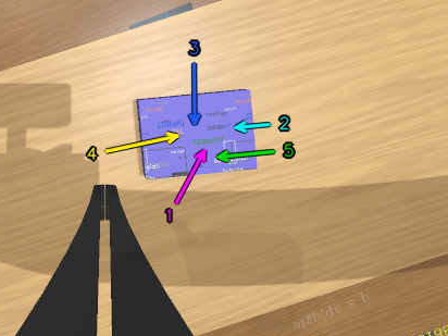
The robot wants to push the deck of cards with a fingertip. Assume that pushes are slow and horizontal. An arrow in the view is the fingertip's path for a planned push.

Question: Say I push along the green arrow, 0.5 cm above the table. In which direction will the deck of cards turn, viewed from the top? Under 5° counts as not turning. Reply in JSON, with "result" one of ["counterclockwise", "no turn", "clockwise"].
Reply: {"result": "clockwise"}
